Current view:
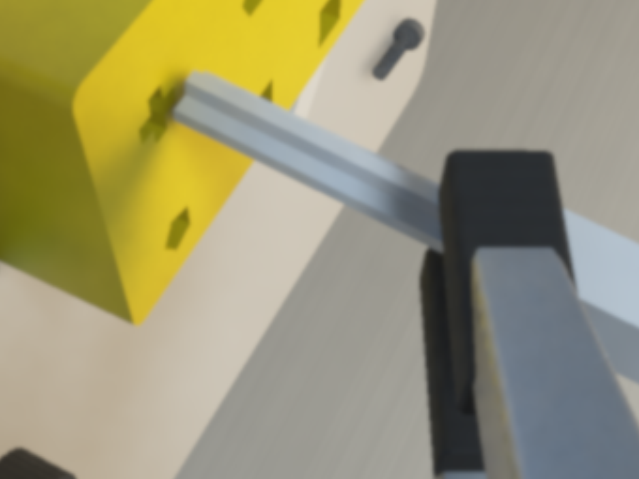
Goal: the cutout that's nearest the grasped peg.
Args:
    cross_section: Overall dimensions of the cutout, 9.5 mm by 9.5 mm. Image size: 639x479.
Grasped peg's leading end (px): [189, 95]
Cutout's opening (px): [157, 115]
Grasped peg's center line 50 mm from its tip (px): [504, 249]
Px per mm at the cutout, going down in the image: 7.0
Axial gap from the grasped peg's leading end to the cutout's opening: 2.0 mm
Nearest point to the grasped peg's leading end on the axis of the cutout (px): [169, 120]
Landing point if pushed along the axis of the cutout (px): [178, 90]
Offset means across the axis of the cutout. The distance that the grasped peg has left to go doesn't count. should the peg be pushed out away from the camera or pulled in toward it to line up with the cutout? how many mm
pulled in toward the camera, 3.4 mm
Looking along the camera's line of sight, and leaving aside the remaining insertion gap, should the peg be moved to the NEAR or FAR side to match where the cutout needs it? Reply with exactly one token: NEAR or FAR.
NEAR
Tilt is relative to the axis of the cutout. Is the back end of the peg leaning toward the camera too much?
No
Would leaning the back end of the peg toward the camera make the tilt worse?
No
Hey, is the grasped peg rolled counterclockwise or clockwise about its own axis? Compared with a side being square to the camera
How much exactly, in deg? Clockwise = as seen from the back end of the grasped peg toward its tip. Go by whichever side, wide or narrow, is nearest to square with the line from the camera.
Clockwise, 35.7°
